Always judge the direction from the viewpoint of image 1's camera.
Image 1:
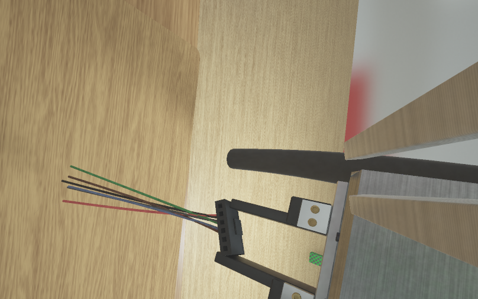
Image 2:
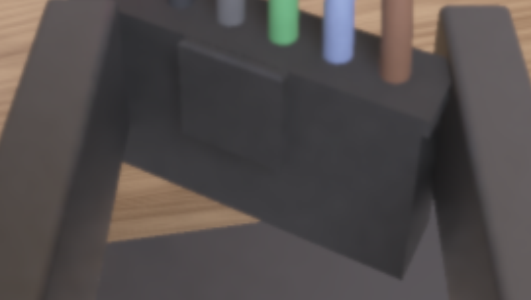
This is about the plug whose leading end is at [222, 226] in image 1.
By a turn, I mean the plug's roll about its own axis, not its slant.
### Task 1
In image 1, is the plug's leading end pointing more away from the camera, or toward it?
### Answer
toward
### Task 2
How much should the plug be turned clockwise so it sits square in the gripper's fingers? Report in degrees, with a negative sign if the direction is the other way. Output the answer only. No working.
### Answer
+26
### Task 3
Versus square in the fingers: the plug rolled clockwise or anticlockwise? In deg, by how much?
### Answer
26 degrees anticlockwise
